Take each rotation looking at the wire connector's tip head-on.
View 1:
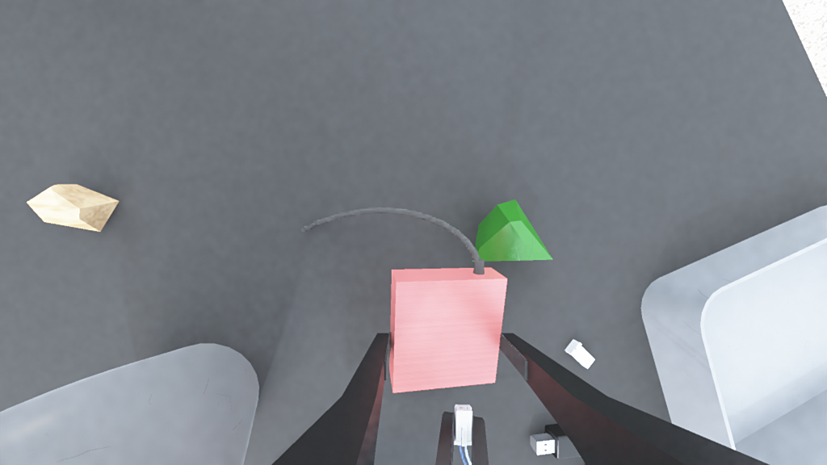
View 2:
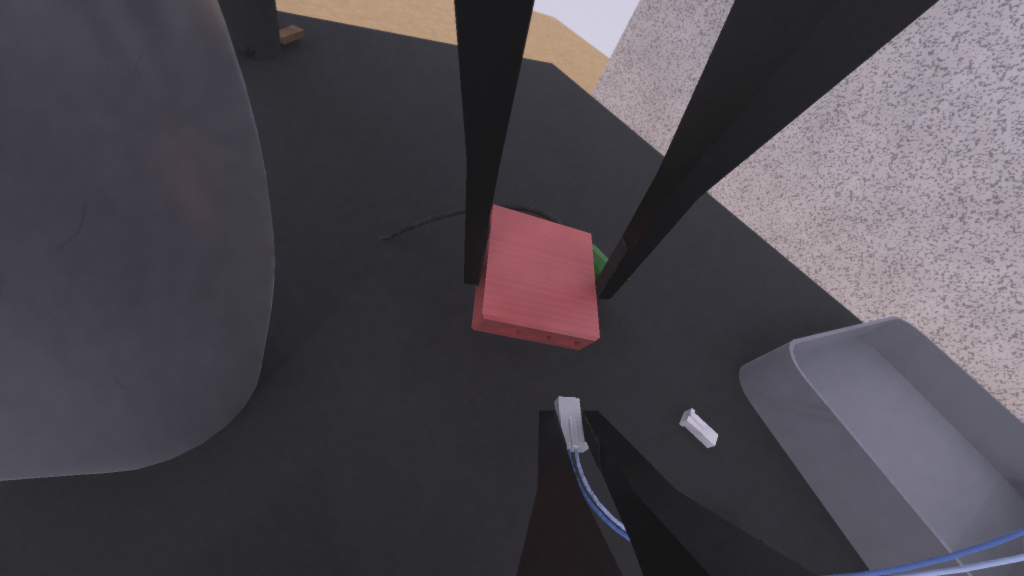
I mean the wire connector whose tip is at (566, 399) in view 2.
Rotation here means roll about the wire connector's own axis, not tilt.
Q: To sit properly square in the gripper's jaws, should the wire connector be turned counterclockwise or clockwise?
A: clockwise
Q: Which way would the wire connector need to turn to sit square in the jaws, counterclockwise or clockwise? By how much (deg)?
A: clockwise, 12°
